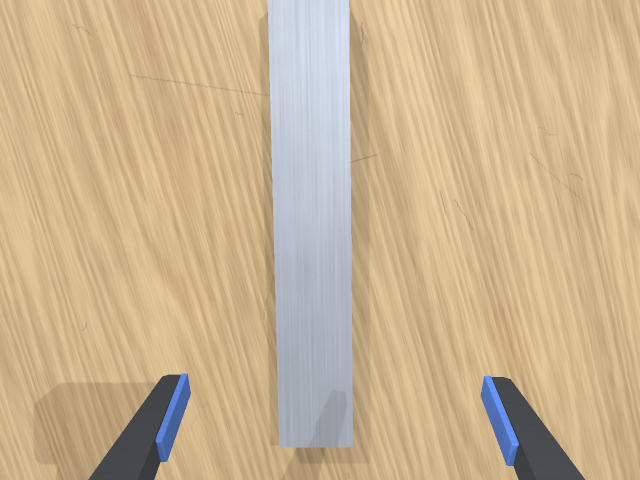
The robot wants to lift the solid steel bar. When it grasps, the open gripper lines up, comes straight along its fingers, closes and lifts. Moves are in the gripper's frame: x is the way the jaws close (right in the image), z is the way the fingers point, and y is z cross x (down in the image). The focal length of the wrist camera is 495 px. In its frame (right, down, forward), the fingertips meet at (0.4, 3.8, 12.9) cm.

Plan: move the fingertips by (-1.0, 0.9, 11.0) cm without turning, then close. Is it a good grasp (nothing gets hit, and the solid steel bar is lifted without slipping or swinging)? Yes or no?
Yes

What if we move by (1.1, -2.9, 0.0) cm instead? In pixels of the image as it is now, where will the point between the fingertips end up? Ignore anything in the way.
(381, 288)

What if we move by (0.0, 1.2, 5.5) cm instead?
(333, 305)

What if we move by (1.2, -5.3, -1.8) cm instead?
(404, 231)
